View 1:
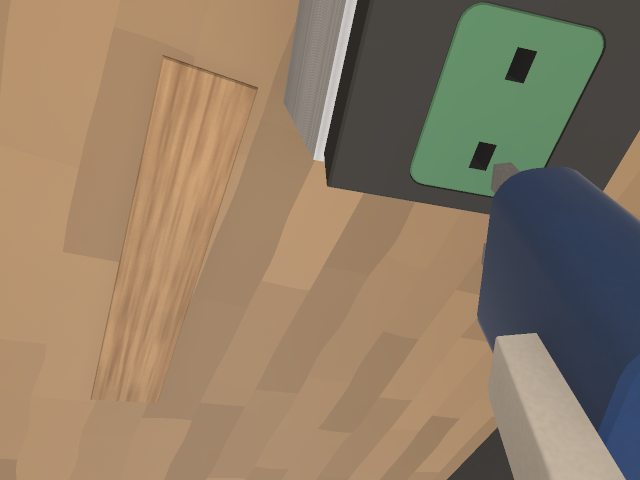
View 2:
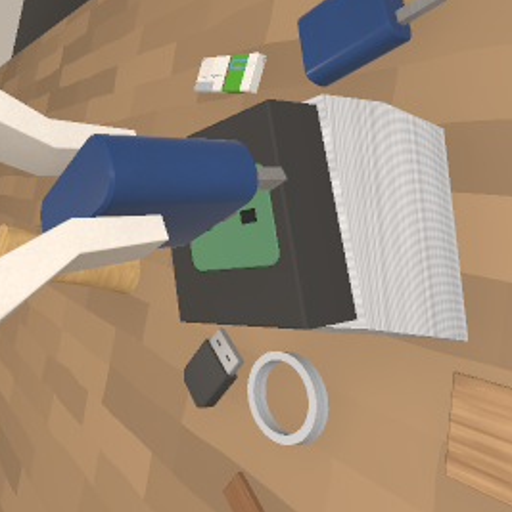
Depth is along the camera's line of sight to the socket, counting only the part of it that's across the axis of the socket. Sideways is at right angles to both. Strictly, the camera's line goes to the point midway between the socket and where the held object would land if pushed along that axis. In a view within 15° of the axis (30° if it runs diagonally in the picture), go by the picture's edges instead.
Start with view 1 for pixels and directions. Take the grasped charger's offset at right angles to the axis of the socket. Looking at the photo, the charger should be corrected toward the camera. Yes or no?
Yes
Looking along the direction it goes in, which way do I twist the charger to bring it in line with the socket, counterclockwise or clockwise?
Twist it 17° clockwise.
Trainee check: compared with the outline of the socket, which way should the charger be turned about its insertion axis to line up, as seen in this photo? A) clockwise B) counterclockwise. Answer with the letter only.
A
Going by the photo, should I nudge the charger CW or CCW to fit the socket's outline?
Nudge it 17° CW.
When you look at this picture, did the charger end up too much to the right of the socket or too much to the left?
left
